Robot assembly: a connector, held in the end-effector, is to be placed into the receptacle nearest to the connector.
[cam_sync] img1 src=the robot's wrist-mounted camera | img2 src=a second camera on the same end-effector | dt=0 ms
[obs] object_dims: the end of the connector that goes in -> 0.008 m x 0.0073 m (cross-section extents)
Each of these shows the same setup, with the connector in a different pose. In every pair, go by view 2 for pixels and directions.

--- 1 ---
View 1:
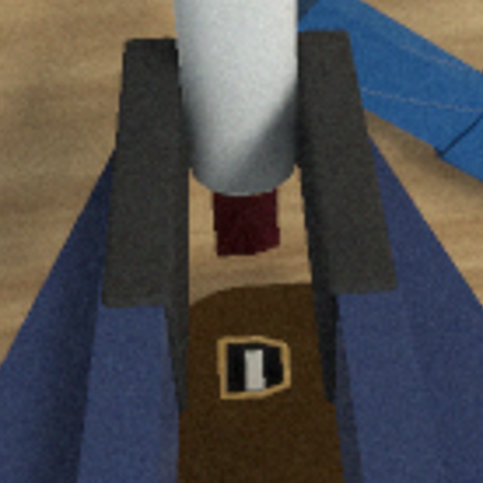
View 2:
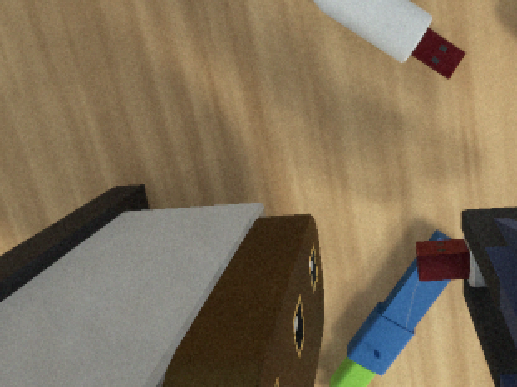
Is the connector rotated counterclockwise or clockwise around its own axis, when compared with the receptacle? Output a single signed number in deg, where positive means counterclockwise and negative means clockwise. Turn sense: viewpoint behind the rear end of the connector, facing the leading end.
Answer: 0
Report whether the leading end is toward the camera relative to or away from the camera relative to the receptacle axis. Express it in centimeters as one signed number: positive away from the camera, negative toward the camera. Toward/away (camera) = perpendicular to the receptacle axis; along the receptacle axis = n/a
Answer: 0.0
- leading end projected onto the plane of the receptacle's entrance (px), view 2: [313, 269]

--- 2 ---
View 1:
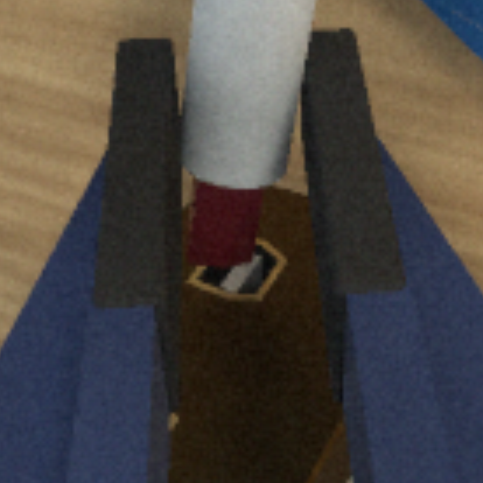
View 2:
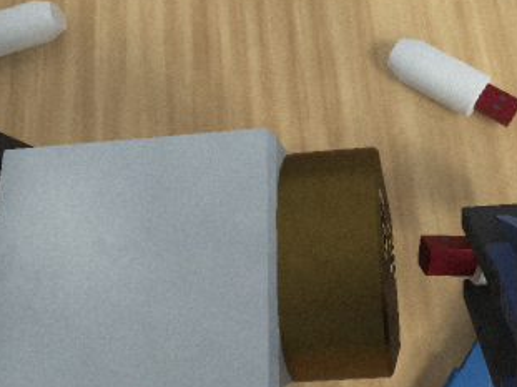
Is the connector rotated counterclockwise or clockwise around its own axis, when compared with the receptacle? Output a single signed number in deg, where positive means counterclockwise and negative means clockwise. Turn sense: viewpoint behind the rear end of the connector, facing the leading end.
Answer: 32
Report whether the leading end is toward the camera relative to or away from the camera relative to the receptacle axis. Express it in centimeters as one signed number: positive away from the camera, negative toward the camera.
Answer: -0.4
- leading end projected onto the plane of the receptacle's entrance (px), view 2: [393, 258]

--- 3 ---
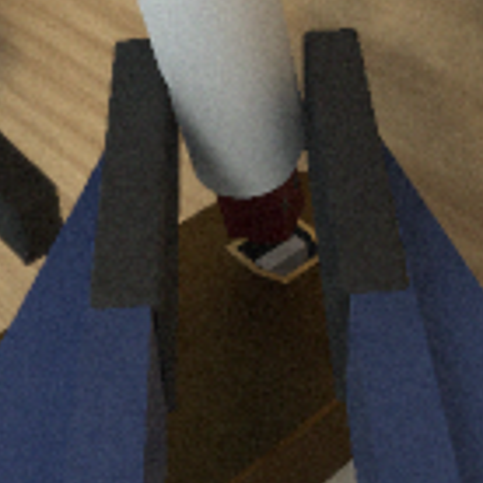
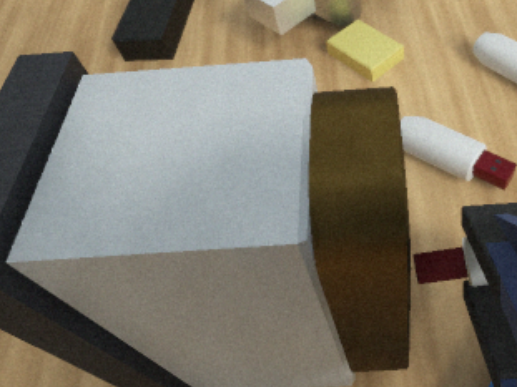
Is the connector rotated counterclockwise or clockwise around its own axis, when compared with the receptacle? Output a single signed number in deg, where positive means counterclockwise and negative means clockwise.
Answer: 26
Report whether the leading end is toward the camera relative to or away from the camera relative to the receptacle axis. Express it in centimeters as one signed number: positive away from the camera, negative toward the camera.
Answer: 0.1
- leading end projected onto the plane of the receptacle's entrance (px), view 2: [401, 269]
